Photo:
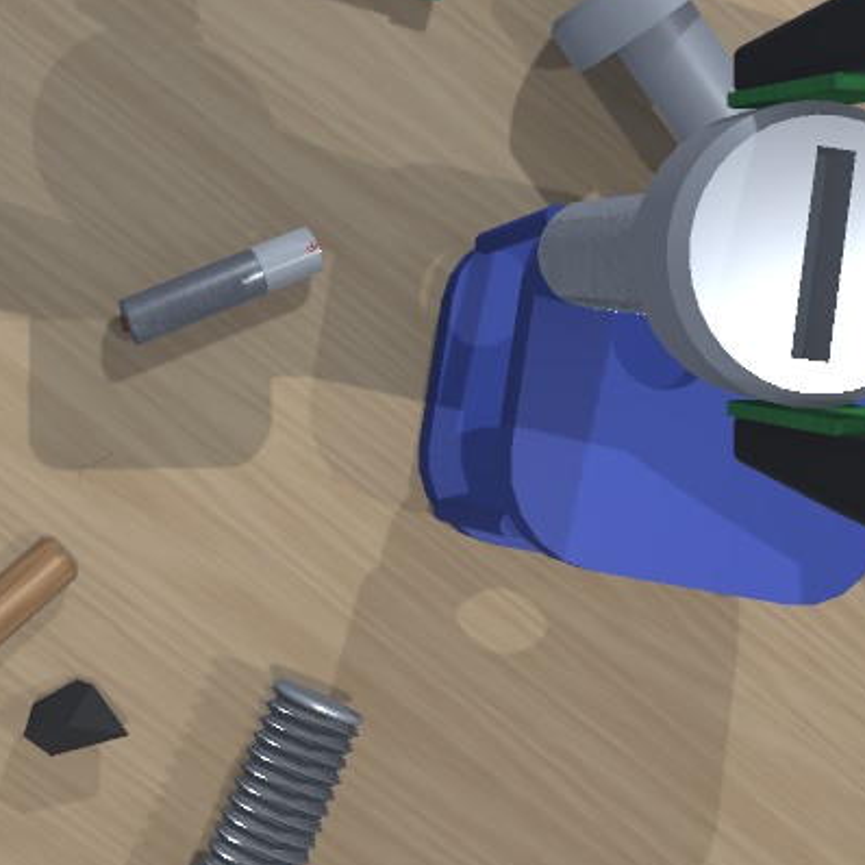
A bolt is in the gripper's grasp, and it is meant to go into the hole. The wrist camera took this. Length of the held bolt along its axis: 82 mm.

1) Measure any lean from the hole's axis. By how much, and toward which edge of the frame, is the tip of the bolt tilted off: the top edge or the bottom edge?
6° toward the top edge
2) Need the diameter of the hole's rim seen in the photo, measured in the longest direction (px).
115 px
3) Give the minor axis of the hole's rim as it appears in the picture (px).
104 px
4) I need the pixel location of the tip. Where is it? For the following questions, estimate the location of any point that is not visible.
(587, 254)
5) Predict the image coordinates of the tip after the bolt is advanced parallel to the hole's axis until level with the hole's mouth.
(577, 257)
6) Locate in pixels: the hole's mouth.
(664, 332)
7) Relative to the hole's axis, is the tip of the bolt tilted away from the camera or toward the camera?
away
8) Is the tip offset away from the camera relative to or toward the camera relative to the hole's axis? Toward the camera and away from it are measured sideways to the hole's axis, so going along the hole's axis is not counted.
toward
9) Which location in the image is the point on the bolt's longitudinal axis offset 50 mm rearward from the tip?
(707, 254)
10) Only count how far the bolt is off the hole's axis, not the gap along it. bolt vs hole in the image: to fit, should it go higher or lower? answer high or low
low
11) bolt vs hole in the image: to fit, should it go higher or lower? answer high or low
low
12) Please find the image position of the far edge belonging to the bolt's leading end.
(634, 245)
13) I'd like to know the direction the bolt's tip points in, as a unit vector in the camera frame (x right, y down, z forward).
[-0.11, 0.00, 0.99]
